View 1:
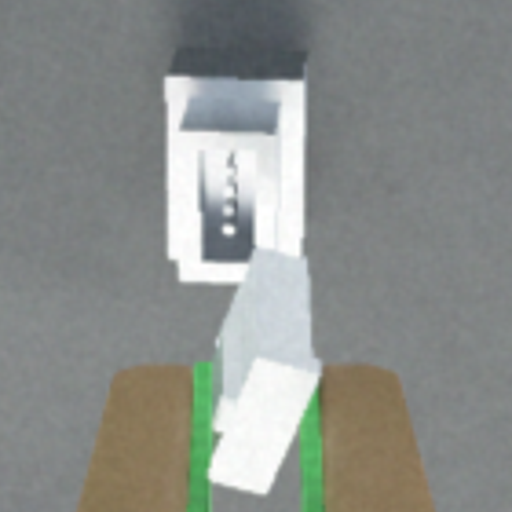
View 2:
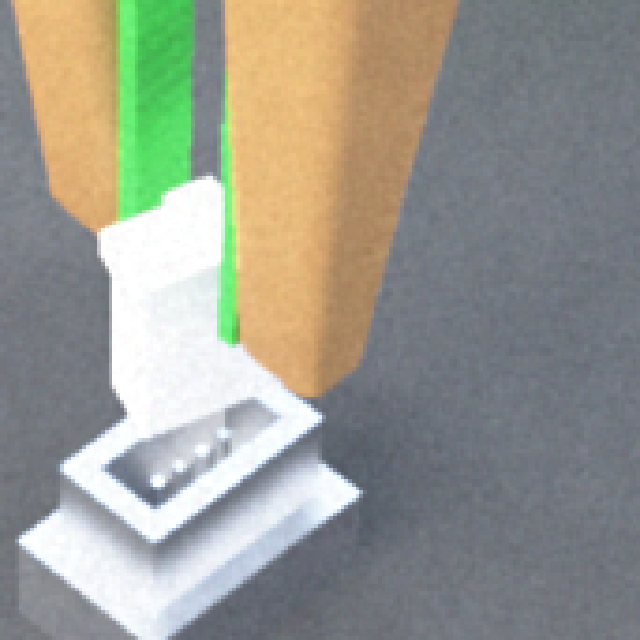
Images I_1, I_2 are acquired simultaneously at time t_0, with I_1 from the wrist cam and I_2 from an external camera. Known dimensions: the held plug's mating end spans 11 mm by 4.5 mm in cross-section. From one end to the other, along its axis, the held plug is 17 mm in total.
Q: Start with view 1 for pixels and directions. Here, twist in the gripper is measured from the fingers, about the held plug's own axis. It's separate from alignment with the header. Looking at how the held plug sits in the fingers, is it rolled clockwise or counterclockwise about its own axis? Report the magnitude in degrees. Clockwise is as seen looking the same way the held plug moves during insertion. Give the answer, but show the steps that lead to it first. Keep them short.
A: Across its tip, its midline runs from (235, 292) to (285, 306)
Square in the fingers, that would run from (234, 299) to (286, 299)
So it's rolled about 19° clockwise
Answer: clockwise, 19°

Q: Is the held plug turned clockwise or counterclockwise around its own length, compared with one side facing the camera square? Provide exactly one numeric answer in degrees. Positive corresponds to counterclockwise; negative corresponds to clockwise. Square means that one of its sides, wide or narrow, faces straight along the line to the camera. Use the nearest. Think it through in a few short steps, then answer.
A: Across its tip, its midline runs from (235, 292) to (285, 306)
Square to the camera, that would run from (234, 299) to (286, 299)
So it's rolled about 19° clockwise
Answer: -19

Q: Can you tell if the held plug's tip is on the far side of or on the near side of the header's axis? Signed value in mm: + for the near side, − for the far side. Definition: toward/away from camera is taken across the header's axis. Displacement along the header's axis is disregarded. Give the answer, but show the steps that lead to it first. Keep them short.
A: View 1: tip at (260, 299), header at (227, 208)
View 2: tip at (209, 383), header at (191, 442)
Let g be the gap along the axis, d the offset away from view 1's camera, and s the offset to the right in view 1
s ≈ 4.4 mm
In view 1 it looks 7.0 mm out along the axis: 0.47 g + 0.88 d - 0.03 s = 7.0
In view 2 it looks 3.8 mm out along the axis: 0.66 g - 0.45 d - 0.6 s = 3.8
Solving: g = 11.2 mm, d = 2.1 mm
Answer: -2.1

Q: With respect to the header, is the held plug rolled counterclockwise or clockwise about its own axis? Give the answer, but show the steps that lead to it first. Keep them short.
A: Across its tip, its midline runs from (235, 292) to (285, 306)
Matched to the header, that would run from (234, 299) to (286, 299)
So it's rolled about 19° clockwise
Answer: clockwise

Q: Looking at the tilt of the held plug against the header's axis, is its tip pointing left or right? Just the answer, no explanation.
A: left

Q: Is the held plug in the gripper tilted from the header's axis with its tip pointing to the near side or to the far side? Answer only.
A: near side

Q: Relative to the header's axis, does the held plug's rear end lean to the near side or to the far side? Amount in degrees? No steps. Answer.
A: far side, 4°
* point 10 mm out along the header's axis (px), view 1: (215, 262)
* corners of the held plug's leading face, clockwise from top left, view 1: (256, 242), (307, 256), (264, 354), (215, 341)
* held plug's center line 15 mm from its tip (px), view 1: (261, 414)
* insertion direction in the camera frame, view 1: [0.09, -0.41, 0.91]
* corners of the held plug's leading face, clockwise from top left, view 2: (114, 388), (272, 326), (304, 378), (145, 441)
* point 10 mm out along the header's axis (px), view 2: (194, 340)
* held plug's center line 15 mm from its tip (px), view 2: (213, 241)
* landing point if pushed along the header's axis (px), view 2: (205, 498)
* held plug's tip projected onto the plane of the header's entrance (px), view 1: (270, 237)

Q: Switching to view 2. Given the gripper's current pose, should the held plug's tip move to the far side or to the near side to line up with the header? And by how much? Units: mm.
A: far side, 4.8 mm

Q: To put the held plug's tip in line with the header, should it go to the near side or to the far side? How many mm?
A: far side, 4.8 mm
